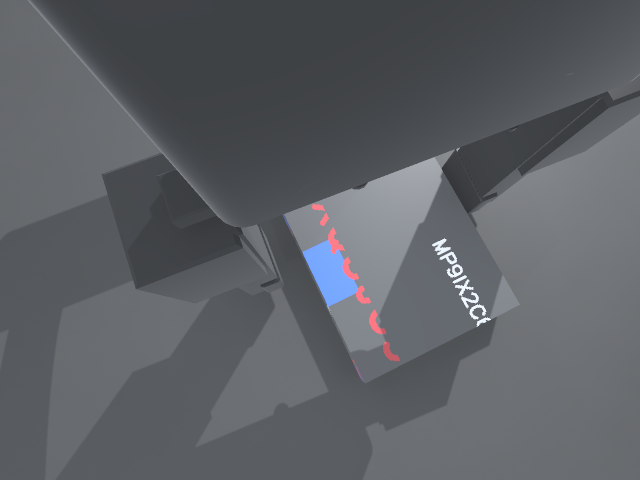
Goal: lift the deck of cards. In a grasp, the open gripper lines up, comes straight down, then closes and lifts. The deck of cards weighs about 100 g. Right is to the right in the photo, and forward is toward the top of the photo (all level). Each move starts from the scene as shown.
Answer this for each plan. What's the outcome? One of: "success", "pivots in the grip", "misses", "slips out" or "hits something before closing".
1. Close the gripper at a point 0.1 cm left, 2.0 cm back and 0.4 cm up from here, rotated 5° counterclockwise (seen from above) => hits something before closing
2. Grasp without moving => success
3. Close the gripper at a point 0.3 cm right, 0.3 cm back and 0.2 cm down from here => success
